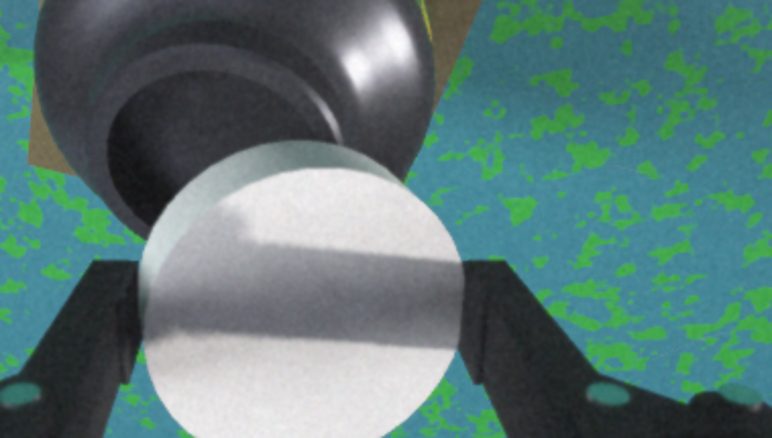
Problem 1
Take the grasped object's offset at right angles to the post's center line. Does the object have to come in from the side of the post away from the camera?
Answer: Yes
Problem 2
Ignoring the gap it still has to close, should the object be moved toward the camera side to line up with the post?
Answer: Yes
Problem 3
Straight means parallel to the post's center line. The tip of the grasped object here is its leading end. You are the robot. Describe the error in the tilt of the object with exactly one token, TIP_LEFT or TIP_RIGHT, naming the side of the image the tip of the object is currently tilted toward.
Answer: TIP_LEFT
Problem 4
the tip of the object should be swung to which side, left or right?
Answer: right
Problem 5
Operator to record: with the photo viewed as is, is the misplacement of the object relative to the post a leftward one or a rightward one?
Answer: Rightward
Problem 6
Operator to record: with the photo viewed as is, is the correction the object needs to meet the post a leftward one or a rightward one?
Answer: Leftward
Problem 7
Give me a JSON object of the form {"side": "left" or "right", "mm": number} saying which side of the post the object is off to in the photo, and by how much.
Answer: {"side": "right", "mm": 16.8}
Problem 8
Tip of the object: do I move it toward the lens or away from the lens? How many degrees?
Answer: Toward the lens, 19°
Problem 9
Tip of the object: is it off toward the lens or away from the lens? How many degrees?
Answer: Away from the lens, 19°
